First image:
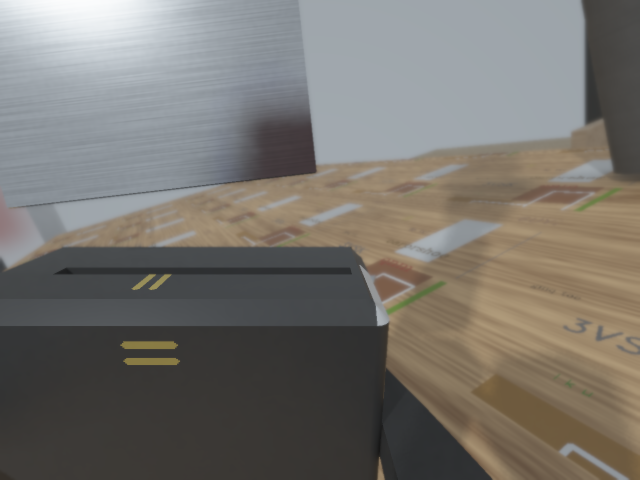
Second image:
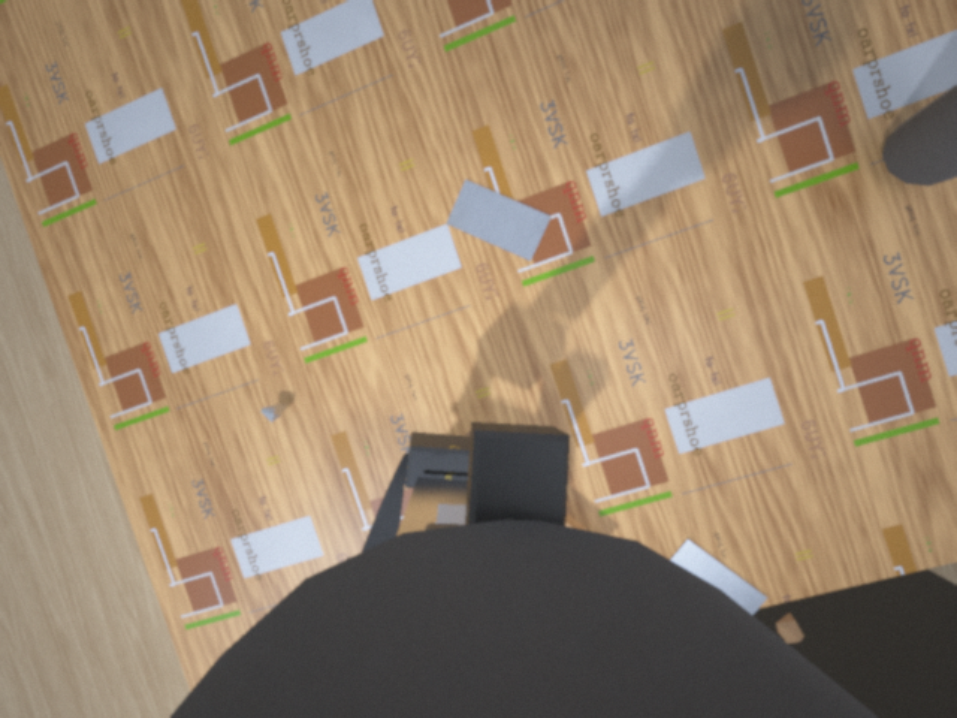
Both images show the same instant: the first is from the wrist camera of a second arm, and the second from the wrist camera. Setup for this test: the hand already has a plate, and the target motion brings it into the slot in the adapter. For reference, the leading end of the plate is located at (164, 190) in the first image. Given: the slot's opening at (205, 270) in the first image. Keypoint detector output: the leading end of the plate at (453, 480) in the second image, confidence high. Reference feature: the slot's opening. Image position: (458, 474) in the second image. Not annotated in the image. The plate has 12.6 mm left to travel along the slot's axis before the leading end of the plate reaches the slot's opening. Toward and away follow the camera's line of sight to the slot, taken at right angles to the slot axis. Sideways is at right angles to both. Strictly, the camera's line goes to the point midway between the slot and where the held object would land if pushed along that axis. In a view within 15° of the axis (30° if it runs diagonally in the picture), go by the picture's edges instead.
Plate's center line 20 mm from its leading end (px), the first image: (134, 41)
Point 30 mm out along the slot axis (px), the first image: (185, 58)
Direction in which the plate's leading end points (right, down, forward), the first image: [0.11, 0.97, 0.21]
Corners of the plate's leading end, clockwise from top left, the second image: (417, 476), (488, 482), (488, 485), (417, 479)
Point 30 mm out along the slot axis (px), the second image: (464, 493)
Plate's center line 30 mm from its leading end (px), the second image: (452, 498)
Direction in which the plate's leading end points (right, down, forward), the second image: [-0.06, 0.04, 1.00]
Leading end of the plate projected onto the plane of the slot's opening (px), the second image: (451, 473)
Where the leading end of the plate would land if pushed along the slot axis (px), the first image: (174, 270)

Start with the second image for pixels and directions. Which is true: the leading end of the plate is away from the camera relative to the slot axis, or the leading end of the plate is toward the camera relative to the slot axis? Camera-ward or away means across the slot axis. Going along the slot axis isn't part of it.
Toward

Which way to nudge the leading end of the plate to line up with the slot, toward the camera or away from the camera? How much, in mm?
Away, 1.8 mm

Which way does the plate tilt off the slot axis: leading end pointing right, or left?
Right

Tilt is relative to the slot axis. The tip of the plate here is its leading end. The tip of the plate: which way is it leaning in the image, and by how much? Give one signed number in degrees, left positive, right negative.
-4°

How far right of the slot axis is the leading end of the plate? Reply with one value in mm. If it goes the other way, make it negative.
-4.5

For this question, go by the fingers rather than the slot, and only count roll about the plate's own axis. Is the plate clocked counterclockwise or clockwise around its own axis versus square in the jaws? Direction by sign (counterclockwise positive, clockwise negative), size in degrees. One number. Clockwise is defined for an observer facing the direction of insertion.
-2

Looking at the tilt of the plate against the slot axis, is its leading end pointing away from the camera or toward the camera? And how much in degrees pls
Away, 6°

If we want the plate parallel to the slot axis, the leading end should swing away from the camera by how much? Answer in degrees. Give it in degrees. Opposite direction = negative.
-6

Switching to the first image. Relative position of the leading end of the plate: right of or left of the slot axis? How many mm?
Left, 4.5 mm

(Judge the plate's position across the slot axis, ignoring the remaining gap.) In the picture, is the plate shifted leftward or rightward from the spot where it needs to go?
It's shifted leftward.
